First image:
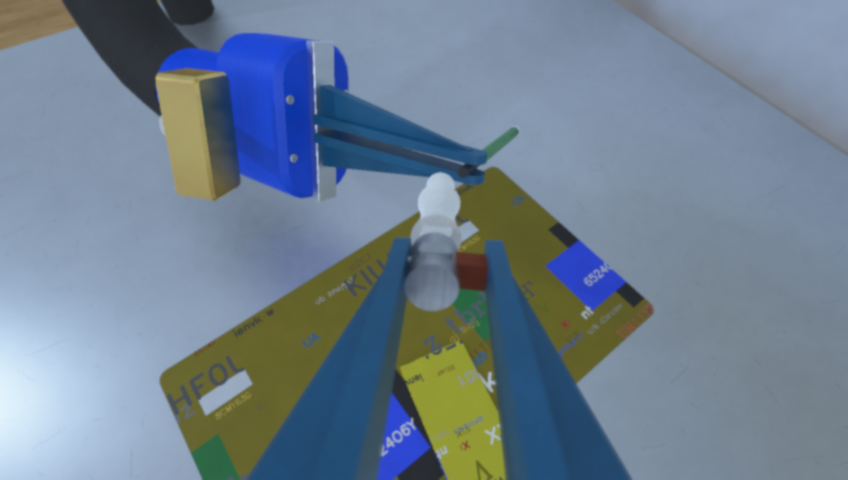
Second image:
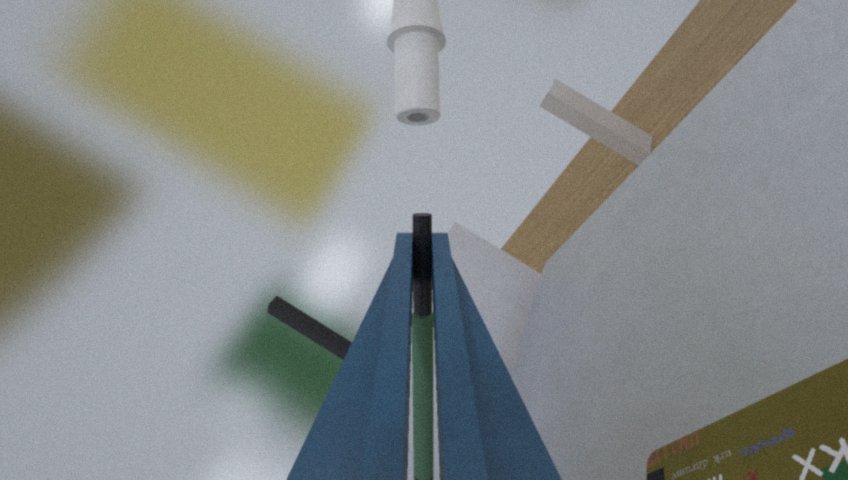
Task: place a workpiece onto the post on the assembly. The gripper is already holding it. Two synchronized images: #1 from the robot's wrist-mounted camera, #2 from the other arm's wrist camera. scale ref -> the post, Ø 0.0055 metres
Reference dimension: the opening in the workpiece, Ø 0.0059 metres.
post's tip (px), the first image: [462, 172]
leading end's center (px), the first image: [440, 185]
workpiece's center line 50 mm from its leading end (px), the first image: [436, 234]
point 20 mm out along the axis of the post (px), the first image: [447, 184]
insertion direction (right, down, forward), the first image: [0.40, -0.38, 0.83]
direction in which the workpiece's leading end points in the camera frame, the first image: [0.06, -0.43, 0.90]
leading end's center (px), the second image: [418, 117]
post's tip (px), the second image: [422, 214]
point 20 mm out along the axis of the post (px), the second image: [421, 141]
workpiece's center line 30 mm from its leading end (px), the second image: [415, 12]
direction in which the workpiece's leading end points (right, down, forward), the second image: [0.02, 0.99, -0.12]
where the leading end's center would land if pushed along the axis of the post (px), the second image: [418, 215]
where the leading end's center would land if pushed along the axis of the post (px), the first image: [460, 170]

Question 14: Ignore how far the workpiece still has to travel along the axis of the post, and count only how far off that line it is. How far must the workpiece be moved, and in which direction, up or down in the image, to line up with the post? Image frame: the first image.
0.9 mm down

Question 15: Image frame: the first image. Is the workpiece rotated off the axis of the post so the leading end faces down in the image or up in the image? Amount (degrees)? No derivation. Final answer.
up, 1 deg

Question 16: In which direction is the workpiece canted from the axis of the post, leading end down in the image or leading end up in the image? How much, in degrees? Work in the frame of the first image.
up, 1 deg

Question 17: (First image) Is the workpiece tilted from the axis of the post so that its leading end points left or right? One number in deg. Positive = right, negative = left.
-20

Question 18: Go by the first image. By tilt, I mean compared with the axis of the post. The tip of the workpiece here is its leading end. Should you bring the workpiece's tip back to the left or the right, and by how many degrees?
The right, 20°

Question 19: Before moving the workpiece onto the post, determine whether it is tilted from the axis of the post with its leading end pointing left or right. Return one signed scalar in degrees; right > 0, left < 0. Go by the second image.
1

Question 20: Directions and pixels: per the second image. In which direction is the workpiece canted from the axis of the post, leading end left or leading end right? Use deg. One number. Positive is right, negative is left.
1

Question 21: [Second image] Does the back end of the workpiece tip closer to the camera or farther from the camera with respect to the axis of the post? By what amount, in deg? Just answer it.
farther, 20 deg

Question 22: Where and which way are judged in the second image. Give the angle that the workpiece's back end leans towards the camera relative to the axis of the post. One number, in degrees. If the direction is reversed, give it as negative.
-20

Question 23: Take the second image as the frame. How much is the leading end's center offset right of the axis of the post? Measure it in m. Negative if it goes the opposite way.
-0.0009
